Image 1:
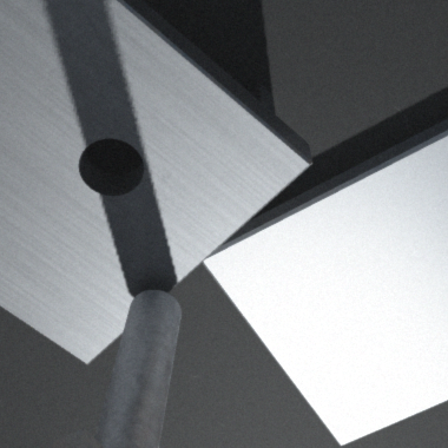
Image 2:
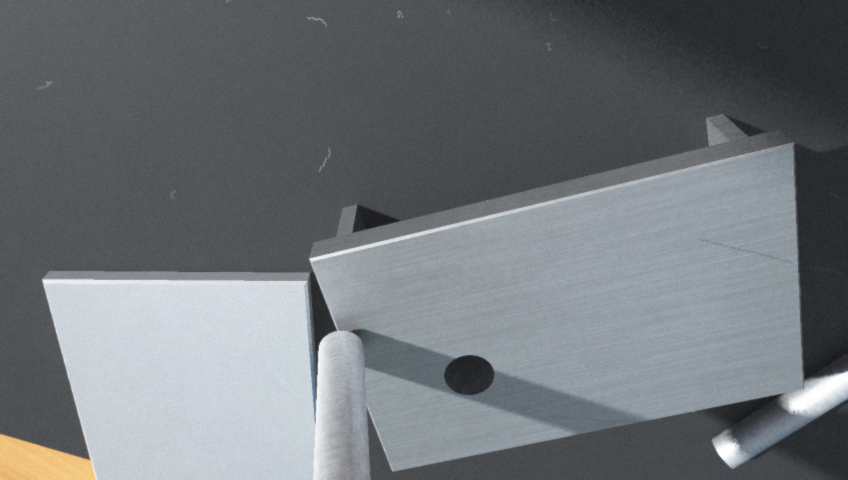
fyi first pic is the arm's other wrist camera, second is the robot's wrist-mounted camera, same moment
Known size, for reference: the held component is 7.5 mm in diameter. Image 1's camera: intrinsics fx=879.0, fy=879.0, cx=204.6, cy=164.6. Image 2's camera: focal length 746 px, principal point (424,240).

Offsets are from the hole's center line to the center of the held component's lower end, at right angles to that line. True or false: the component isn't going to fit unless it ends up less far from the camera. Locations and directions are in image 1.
True
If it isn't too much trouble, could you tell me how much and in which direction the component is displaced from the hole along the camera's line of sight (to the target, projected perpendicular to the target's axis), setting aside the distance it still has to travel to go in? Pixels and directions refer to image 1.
21 mm away from the camera
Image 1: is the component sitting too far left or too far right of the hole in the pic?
too far right
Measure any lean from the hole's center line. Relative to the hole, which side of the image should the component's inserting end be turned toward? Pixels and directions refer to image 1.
Left
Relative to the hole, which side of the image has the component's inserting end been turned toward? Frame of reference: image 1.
Right
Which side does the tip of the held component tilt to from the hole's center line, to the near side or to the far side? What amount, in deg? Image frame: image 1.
4° to the far side
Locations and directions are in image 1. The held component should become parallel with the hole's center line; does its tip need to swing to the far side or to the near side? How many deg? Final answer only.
4° to the near side
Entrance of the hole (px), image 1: (111,167)
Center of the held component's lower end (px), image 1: (155,312)
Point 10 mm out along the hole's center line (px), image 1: (103,206)
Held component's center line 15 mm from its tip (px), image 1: (141,377)
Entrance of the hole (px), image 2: (469,375)
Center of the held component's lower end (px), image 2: (341,349)
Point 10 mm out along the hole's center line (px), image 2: (472,413)
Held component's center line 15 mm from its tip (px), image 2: (341,407)
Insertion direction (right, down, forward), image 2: [0.00, -0.47, 0.88]
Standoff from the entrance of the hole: 2 mm
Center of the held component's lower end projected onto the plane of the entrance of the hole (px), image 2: (342,341)
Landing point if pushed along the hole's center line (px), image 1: (156,301)
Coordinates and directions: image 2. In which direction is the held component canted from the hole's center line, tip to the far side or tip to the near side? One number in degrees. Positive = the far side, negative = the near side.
1
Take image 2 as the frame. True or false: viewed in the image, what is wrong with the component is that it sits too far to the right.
False
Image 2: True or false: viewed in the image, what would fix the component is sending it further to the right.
True
